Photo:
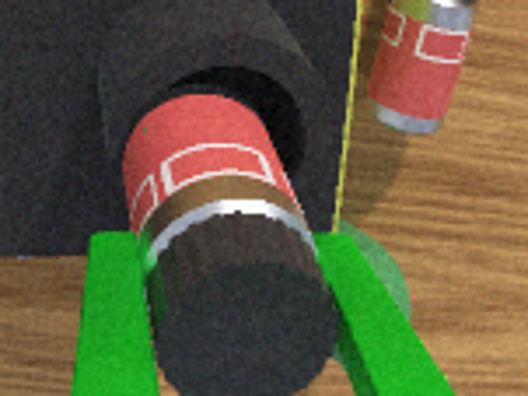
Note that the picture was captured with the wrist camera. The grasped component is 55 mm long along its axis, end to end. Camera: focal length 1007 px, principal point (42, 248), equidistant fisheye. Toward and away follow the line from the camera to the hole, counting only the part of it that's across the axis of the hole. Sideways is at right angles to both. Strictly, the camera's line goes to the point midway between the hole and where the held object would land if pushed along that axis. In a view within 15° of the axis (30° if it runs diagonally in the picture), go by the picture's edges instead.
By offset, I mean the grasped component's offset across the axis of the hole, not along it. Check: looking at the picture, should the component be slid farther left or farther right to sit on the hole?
Farther right

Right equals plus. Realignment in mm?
5.1 mm
